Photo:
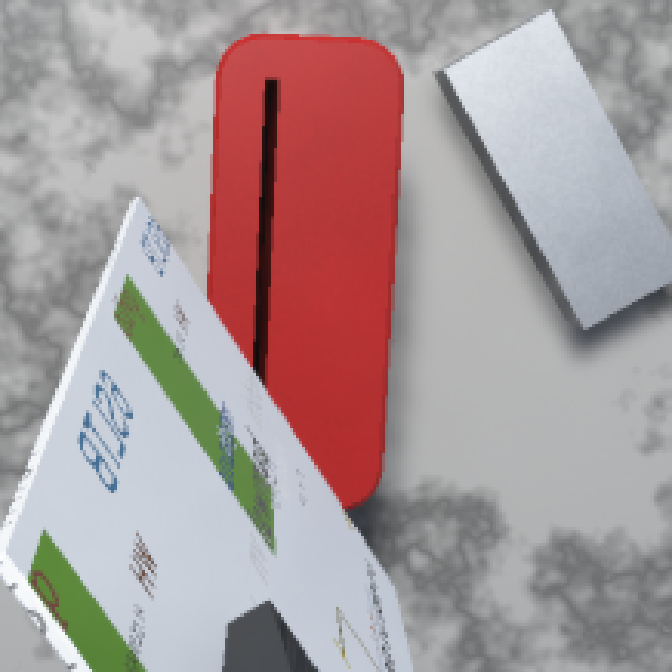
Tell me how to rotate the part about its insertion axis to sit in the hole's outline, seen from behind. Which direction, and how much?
Clockwise, 34 degrees
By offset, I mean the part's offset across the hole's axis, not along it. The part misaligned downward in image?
Yes
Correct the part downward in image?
No
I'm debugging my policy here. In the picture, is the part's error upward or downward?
Downward
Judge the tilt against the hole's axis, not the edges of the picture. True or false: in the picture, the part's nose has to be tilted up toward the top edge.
False
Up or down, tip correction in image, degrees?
Down 8°
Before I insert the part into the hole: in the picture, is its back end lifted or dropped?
Dropped
